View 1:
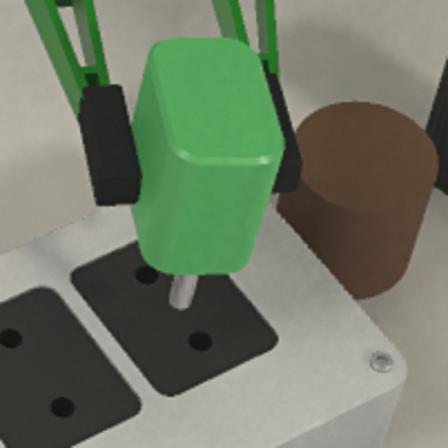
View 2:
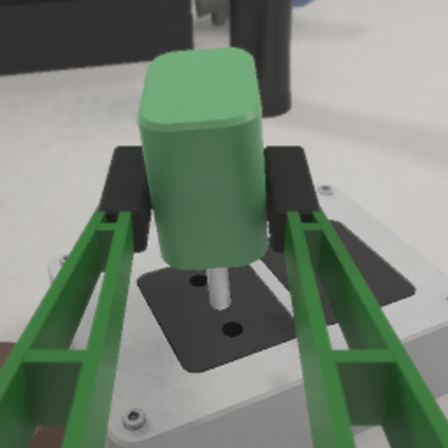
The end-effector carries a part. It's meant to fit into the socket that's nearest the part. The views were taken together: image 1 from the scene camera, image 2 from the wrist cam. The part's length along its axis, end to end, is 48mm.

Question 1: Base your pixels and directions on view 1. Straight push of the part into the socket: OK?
No. Swing the part's top 3 deg left and 5 deg closer to the camera, pivoting on its tip. Roll it 25 deg counterclockwise, as seen from its top. Shift the part 2.0 mm right and 1.9 mm closer to the camera. Then slide it straight in.
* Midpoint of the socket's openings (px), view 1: (173, 307)
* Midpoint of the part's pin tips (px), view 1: (170, 265)
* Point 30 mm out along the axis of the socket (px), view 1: (191, 215)
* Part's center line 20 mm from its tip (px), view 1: (188, 197)
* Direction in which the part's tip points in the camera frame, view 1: [-0.06, 0.67, 0.74]
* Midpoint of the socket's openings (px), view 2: (214, 303)
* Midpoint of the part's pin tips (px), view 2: (220, 273)
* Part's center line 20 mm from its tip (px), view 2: (212, 202)
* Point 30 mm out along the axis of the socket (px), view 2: (212, 196)
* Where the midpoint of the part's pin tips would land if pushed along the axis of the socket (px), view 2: (220, 310)
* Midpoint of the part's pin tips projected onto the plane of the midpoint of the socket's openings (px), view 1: (164, 298)
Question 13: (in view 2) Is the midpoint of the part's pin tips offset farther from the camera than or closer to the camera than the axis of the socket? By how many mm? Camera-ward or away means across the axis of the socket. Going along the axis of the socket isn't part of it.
2.4 mm closer
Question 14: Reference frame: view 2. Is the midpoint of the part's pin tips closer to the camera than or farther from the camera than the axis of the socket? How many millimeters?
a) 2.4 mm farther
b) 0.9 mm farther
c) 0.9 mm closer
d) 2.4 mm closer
d
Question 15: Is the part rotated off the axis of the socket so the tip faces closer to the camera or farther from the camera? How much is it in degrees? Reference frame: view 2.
4 deg farther
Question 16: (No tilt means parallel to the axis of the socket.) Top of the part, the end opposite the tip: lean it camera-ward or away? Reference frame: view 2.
Away
